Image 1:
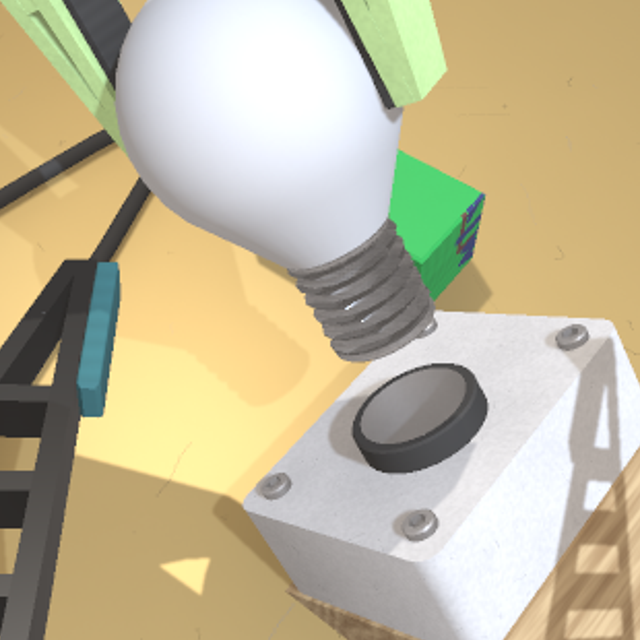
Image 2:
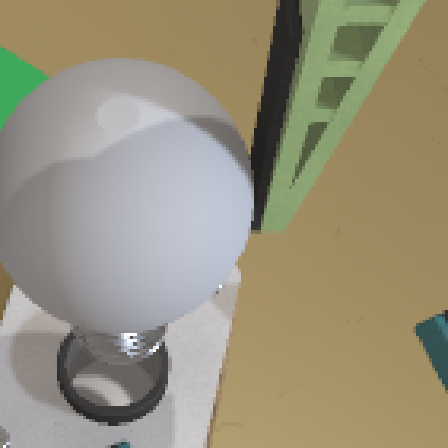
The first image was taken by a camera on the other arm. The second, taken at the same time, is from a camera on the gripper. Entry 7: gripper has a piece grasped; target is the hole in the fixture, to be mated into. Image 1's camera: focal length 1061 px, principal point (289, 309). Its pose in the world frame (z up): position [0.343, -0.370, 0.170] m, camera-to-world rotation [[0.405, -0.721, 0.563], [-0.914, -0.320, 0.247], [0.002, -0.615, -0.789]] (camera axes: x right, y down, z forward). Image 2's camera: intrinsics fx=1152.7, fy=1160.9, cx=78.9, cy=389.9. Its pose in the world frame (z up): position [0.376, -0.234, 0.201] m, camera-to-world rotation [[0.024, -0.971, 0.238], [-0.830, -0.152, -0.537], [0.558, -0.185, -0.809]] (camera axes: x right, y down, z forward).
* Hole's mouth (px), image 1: (412, 404)
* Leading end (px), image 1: (385, 329)
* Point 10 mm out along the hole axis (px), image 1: (384, 354)
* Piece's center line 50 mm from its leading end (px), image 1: (220, 25)
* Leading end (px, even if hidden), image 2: (120, 323)
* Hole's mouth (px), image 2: (113, 362)
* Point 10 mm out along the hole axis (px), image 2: (113, 339)
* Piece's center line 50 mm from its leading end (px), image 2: (118, 153)
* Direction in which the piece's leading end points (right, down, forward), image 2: [0.04, 0.40, 0.92]
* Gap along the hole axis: 13.3 mm
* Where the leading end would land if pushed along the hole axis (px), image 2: (119, 355)
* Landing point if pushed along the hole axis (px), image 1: (422, 397)
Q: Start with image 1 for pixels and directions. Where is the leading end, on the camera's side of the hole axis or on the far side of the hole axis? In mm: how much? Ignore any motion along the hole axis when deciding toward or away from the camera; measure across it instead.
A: Far side, 0.4 mm
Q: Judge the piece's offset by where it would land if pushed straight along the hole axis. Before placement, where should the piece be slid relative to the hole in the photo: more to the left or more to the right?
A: It should be slid more to the left.
